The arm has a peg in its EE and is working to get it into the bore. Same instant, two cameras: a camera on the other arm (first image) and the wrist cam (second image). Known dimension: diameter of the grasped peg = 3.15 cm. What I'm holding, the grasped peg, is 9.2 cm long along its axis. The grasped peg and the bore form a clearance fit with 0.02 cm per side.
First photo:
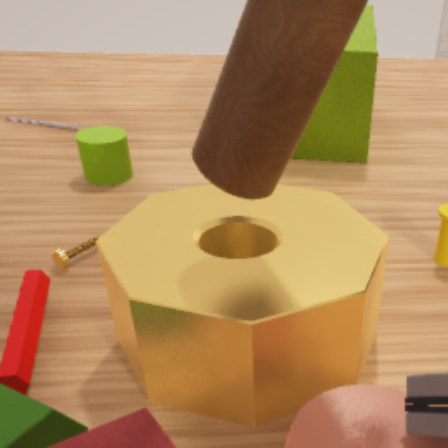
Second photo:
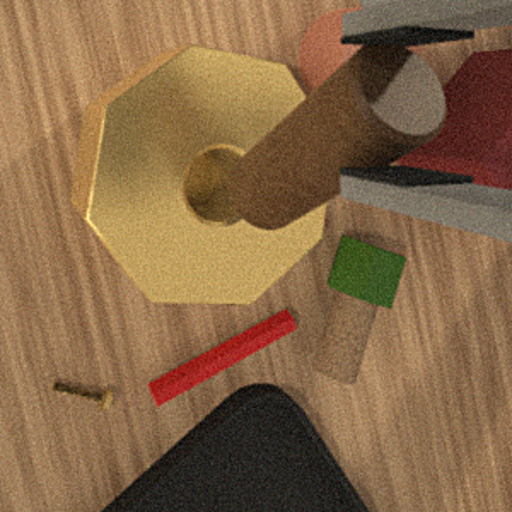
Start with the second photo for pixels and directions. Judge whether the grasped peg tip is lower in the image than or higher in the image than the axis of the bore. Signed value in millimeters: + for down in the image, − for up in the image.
-2.8

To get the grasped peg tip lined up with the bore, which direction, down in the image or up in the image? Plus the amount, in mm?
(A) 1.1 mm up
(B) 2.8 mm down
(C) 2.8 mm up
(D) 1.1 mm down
B

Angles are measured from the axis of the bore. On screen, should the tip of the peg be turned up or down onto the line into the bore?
up

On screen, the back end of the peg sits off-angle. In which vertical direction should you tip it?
Down

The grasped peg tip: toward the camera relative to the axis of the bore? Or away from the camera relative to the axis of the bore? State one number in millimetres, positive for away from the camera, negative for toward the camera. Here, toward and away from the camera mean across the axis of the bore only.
6.1

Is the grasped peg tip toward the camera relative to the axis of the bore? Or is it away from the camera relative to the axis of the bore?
Away
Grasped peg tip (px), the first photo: (232, 174)
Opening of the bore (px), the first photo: (238, 236)
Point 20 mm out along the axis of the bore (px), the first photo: (235, 187)
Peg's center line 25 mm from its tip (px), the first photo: (259, 110)
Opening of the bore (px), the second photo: (221, 185)
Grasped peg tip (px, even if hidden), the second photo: (263, 191)
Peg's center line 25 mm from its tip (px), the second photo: (292, 170)
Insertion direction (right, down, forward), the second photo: [-0.40, 0.01, 0.92]
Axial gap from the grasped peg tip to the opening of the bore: 27.8 mm
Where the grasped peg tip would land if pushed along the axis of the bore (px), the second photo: (236, 183)
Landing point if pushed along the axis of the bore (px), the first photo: (236, 244)
